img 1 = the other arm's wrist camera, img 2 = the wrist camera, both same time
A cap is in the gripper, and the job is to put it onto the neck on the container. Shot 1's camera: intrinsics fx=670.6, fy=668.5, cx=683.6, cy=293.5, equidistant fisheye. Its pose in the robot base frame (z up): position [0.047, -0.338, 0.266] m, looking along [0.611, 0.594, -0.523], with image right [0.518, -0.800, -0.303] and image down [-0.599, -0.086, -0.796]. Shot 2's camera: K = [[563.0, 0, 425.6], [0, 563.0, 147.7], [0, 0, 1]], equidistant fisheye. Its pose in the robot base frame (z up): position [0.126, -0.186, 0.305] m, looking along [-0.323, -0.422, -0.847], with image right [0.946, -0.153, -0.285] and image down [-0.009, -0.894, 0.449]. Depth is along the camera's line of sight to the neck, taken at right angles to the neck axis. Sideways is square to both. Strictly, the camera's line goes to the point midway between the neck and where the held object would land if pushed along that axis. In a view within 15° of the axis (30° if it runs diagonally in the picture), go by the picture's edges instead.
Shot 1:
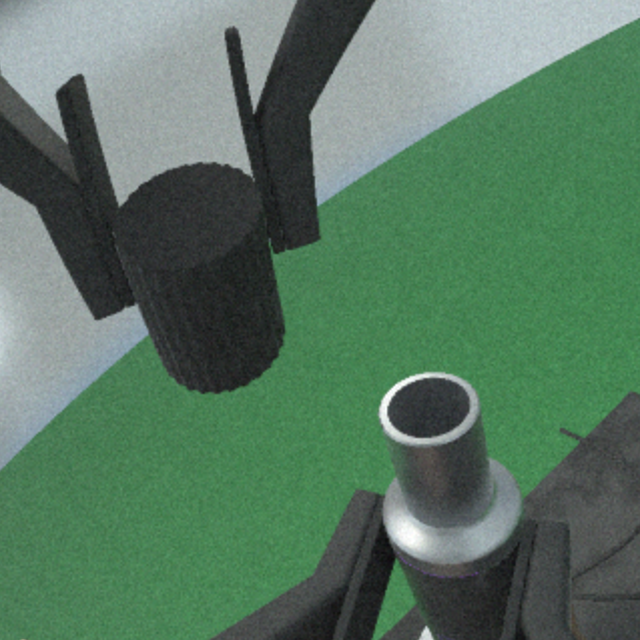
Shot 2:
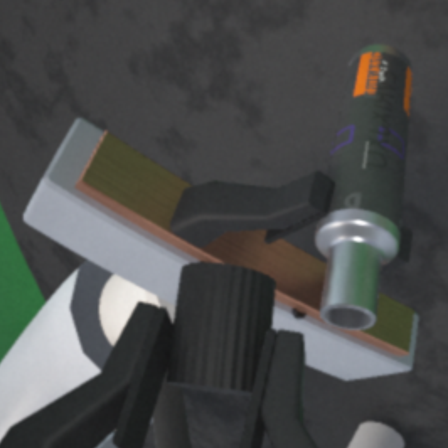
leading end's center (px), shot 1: [221, 336]
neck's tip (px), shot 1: [428, 406]
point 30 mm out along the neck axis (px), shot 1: [390, 184]
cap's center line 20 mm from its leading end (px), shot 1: [189, 224]
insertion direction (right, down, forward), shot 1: [-0.10, 0.81, 0.57]
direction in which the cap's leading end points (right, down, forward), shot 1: [-0.29, 0.68, 0.67]
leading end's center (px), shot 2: [228, 277]
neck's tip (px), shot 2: [347, 318]
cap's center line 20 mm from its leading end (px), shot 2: [217, 380]
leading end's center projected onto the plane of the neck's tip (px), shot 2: [234, 255]
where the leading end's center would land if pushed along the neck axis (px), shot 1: [232, 364]

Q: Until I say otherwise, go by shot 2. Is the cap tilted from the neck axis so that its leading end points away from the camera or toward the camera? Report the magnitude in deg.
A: toward, 13.6°

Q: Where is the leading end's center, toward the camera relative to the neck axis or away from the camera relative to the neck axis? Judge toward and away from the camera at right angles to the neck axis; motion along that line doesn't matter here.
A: toward

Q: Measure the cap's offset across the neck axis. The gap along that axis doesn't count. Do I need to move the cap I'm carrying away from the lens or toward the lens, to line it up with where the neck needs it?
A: I need to move it away from the lens.

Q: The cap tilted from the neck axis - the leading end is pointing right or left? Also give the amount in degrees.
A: left, 5.5°

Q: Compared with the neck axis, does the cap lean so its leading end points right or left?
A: left
